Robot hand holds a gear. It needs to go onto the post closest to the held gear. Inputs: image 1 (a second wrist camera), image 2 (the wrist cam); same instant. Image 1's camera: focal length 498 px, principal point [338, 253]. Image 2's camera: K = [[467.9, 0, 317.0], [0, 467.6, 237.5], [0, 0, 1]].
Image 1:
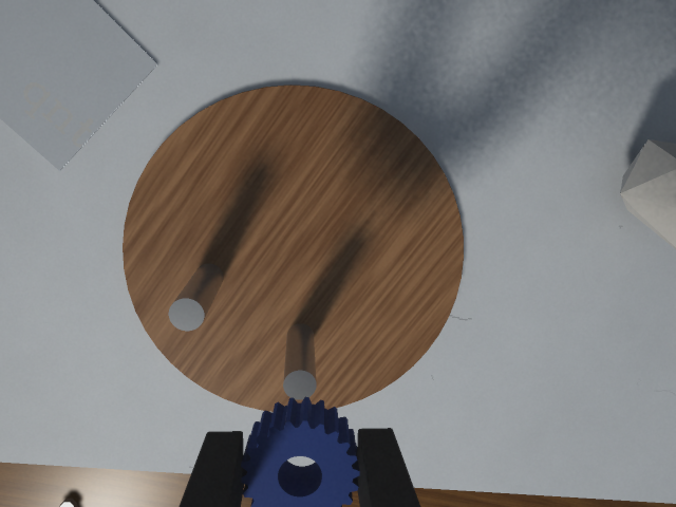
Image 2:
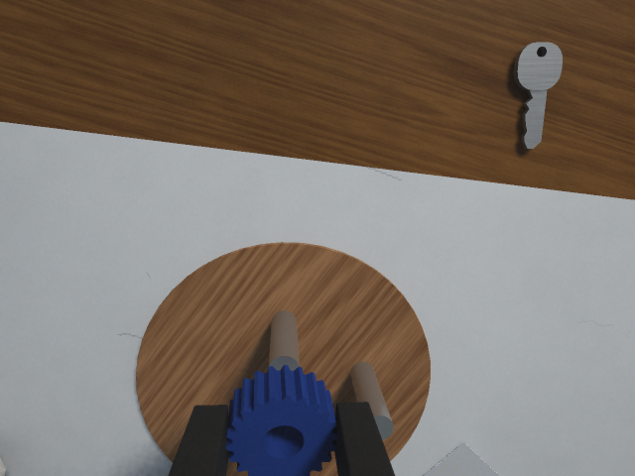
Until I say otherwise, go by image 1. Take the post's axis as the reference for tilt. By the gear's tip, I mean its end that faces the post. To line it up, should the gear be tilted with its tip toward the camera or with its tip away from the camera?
Tilt it 5° with its tip toward the camera.

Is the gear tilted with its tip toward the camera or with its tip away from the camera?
It's tilted 5° with its tip away from the camera.

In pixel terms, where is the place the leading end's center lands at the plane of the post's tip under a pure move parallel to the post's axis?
[302, 395]

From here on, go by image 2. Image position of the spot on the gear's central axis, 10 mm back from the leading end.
[282, 432]

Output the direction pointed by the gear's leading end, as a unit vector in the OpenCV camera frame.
[-0.11, -0.35, 0.93]

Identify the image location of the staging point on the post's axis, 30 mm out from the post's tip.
[284, 422]

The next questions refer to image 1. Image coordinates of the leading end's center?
[302, 447]

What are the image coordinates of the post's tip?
[299, 385]

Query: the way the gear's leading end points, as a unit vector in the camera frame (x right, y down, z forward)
[-0.03, -0.16, 0.99]

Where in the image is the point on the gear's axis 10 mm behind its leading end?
[300, 468]

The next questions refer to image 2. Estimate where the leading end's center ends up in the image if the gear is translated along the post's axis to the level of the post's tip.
[281, 360]

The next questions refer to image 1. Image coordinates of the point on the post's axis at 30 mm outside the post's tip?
[299, 440]

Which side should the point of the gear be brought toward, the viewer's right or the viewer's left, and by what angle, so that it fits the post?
The viewer's left, 2°

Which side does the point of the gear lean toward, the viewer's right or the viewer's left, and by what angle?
The viewer's right, 2°

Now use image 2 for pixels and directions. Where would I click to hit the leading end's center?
[281, 408]

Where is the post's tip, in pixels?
[284, 369]

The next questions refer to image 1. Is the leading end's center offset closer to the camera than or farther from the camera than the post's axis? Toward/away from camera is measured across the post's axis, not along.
farther

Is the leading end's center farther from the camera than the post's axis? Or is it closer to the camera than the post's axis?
farther

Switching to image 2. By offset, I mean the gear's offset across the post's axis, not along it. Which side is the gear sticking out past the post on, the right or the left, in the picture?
left

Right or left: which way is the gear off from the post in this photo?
It's off to the left.
